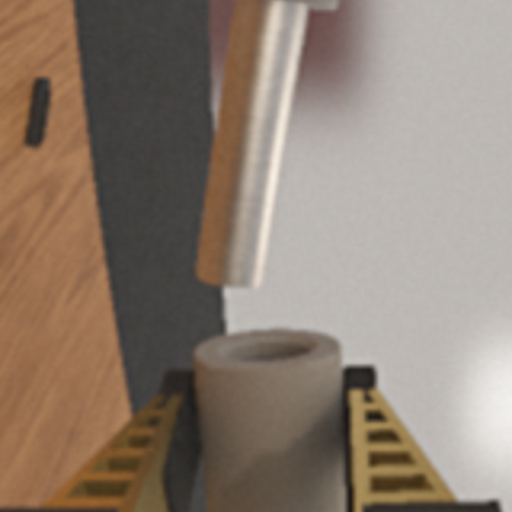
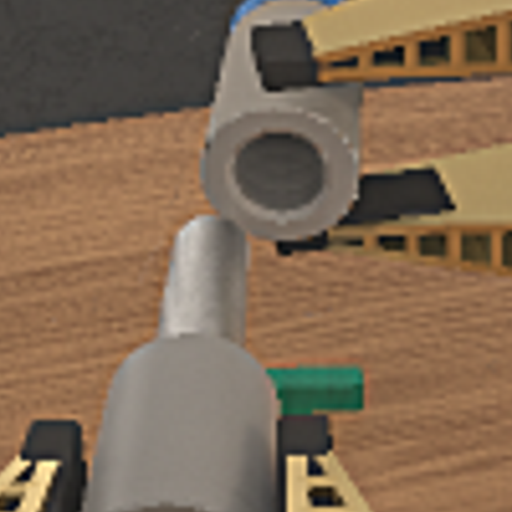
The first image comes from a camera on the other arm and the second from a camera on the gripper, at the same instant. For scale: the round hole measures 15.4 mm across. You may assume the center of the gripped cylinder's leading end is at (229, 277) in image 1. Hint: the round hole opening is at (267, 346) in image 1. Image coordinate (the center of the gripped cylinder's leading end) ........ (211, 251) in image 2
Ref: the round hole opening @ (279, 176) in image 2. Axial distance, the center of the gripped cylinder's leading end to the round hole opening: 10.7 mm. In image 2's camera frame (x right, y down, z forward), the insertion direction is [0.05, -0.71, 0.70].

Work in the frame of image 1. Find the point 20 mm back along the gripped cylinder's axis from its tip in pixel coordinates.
(244, 172)
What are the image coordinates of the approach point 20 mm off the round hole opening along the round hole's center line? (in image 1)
(262, 235)
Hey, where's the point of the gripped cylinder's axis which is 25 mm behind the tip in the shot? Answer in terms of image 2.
(203, 318)
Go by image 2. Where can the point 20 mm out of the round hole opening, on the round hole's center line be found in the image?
(270, 244)
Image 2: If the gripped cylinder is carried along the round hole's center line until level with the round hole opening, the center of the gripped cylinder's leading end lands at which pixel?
(218, 216)
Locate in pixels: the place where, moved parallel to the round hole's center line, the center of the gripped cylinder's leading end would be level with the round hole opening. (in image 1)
(232, 332)
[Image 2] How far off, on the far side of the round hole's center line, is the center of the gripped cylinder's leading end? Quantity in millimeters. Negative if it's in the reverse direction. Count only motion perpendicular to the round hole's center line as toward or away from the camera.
9.6
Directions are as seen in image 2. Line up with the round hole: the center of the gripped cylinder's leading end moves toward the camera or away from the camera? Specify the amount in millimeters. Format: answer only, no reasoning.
9.6 mm toward
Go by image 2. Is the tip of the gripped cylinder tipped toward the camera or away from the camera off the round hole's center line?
away
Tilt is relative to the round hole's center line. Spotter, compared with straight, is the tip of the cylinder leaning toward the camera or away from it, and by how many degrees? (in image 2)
Away from the camera, 12°
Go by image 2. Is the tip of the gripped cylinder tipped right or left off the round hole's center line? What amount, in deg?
2° left
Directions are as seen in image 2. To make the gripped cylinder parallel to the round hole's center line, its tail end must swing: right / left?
left
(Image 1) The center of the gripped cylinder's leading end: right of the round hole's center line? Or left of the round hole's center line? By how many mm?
6.2 mm left
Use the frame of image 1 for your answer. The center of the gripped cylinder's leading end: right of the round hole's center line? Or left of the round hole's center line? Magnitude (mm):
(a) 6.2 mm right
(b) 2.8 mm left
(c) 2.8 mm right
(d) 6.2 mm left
d
